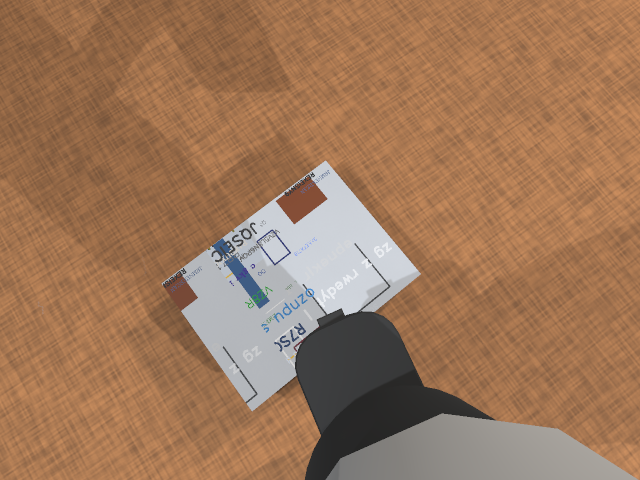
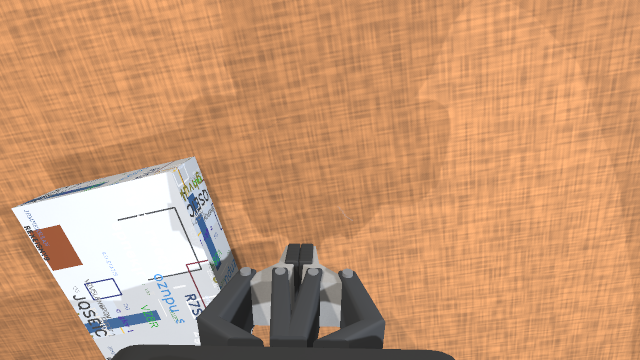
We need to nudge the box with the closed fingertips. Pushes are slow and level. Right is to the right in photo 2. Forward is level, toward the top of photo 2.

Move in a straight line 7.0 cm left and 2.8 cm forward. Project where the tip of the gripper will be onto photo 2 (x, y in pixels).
(161, 217)

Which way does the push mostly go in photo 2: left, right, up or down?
left

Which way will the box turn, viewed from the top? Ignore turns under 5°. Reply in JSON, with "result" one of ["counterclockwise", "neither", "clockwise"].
{"result": "counterclockwise"}
